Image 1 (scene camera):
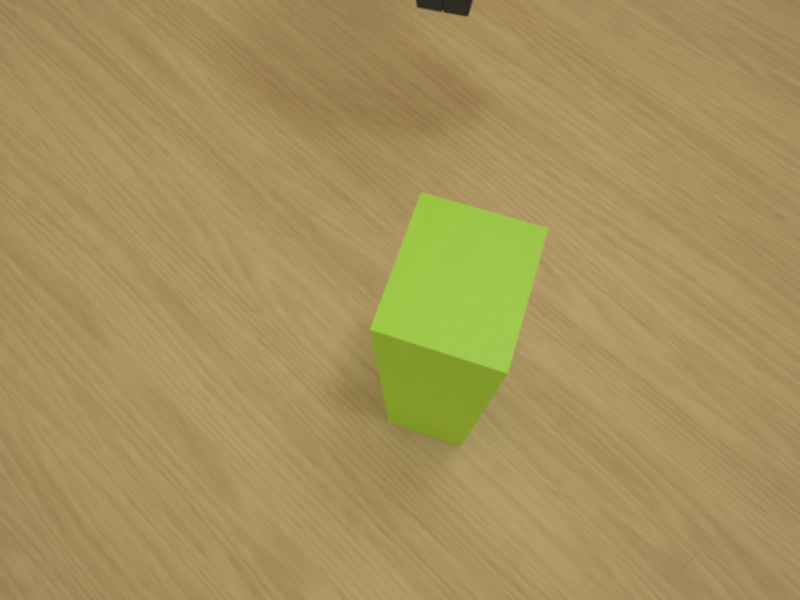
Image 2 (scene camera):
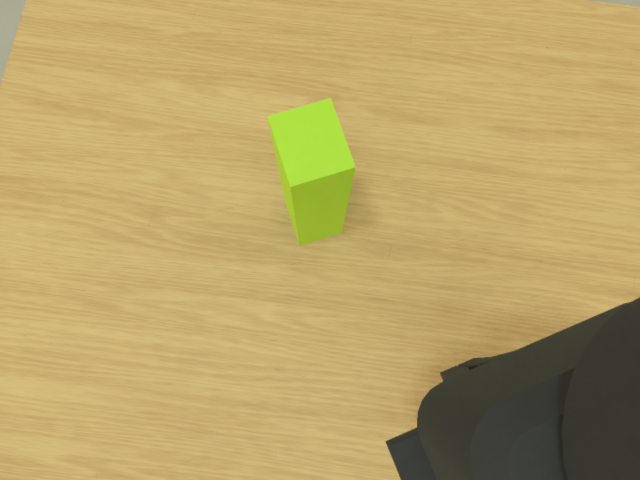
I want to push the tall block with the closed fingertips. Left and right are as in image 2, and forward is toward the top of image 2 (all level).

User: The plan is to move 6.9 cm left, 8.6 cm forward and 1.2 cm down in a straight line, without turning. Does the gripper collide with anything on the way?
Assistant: Yes
